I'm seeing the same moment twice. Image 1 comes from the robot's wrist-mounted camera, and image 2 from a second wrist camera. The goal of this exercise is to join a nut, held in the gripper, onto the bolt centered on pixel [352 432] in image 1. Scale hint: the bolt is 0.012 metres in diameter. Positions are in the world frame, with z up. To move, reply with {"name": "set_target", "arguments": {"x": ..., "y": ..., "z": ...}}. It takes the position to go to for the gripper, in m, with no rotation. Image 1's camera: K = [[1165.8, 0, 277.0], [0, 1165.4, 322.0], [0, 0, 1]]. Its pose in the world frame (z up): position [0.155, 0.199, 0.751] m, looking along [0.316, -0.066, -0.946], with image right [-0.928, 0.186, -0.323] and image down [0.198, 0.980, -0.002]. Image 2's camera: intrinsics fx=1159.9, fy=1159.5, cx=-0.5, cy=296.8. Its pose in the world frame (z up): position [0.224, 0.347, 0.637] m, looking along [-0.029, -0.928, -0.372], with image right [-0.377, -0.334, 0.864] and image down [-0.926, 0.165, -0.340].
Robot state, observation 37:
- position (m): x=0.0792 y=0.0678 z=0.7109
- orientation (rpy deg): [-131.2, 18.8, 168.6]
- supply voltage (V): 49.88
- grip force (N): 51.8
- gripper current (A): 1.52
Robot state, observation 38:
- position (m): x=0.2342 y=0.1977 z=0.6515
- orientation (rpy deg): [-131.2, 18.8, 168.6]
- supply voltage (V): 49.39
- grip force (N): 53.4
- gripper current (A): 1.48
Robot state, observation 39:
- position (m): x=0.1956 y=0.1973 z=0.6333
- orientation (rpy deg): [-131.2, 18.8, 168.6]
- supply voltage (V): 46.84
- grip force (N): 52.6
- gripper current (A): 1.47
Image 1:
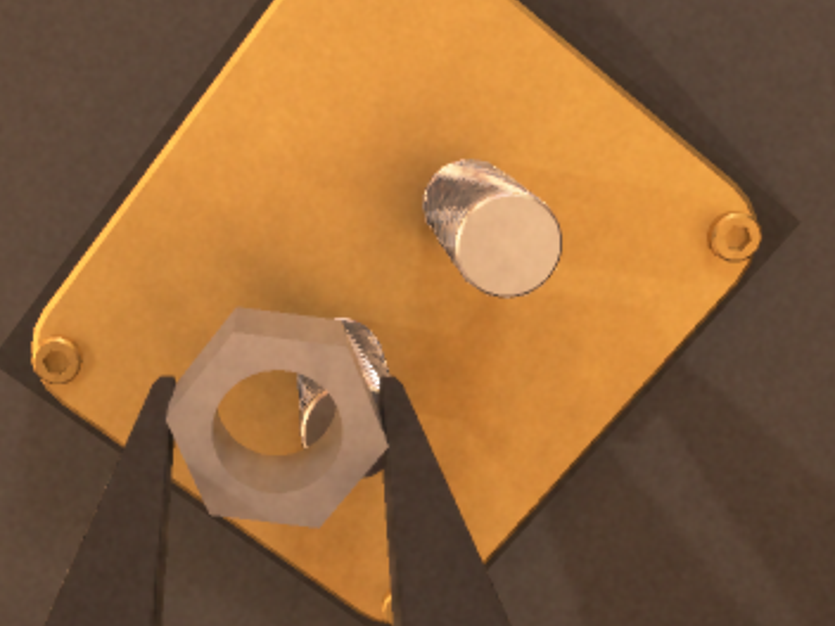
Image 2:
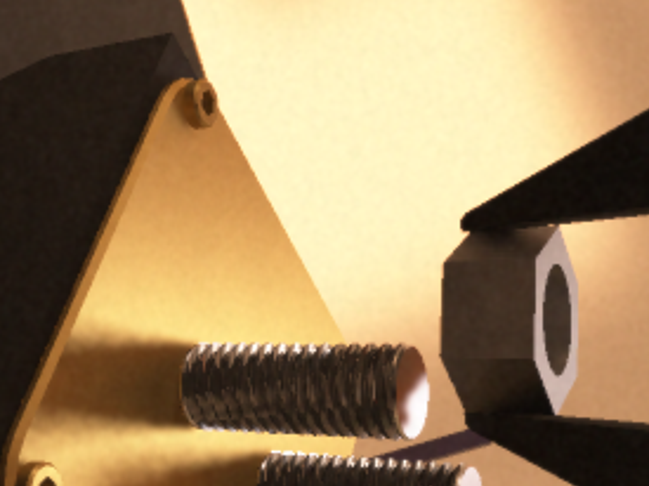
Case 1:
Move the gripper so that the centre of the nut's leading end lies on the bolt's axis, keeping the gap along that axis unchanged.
{"name": "set_target", "arguments": {"x": 0.1892, "y": 0.2041, "z": 0.6292}}
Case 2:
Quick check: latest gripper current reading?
1.47 A
